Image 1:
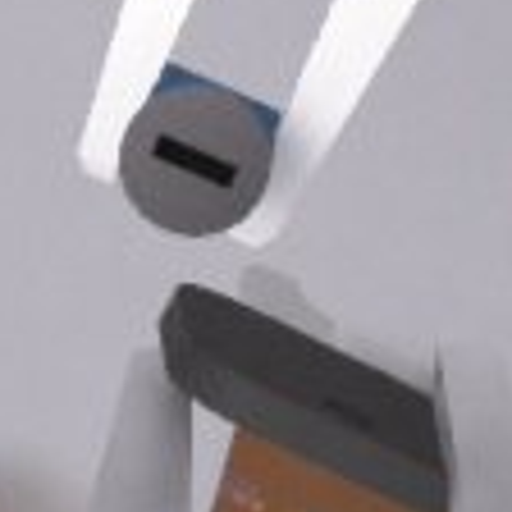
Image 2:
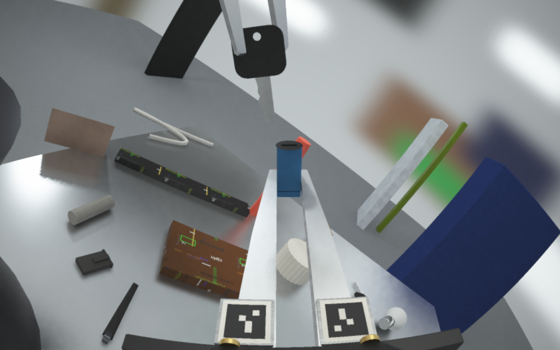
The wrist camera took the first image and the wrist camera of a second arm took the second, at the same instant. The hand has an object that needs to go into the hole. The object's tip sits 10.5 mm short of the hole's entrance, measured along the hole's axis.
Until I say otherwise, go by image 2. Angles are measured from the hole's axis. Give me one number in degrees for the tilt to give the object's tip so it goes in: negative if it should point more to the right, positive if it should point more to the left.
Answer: +6.5°
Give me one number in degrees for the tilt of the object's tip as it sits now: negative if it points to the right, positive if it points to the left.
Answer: -6.5°
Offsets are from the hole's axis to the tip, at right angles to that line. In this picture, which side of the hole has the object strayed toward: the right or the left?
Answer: It has strayed toward the left.
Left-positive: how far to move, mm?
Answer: -10.3 mm
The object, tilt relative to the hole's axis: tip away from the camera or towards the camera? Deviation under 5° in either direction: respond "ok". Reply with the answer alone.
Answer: ok
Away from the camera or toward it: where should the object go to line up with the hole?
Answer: Toward it
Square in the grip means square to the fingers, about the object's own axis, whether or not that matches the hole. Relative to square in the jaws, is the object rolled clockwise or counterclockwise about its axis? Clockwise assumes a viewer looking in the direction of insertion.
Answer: clockwise
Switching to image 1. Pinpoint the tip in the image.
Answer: (278, 285)
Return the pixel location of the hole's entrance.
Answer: (194, 161)
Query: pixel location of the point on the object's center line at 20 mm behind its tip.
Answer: (303, 347)
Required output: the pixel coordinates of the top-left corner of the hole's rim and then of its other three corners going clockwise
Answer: (160, 132), (239, 167), (229, 190), (149, 155)
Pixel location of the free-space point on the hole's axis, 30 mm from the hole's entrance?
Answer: (172, 226)
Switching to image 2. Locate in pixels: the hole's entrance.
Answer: (289, 145)
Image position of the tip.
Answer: (268, 121)
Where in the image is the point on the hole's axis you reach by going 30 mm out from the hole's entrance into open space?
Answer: (290, 83)
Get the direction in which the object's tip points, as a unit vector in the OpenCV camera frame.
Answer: [0.11, 0.87, 0.48]
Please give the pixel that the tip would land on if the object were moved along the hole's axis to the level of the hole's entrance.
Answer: (268, 141)
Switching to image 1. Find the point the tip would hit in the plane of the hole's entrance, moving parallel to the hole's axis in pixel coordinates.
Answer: (280, 259)
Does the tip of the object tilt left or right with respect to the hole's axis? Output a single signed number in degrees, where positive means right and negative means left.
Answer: -6.5
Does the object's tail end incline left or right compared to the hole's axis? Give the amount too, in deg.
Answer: 6.5° right
